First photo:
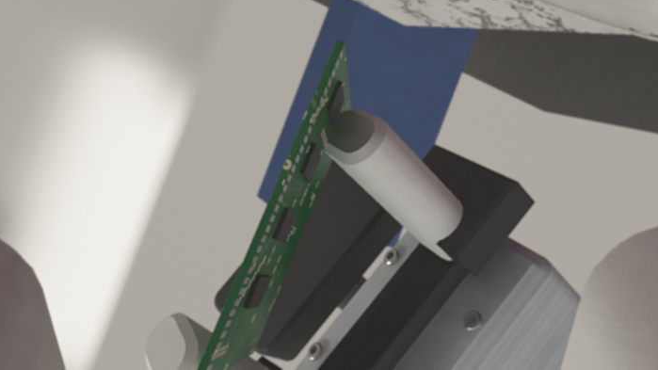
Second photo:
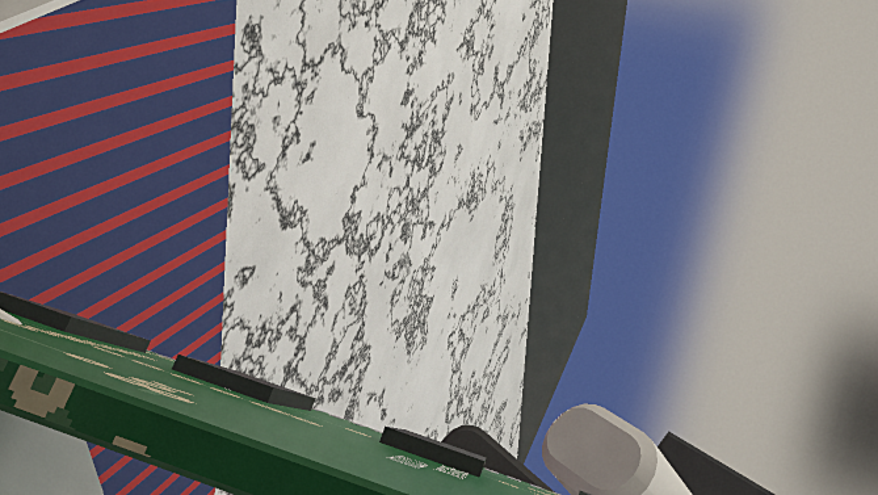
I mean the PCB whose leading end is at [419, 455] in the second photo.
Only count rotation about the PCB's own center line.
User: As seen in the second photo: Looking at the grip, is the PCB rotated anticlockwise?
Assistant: No
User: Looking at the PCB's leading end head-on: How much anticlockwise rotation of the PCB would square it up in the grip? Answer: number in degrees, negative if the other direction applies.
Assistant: -18
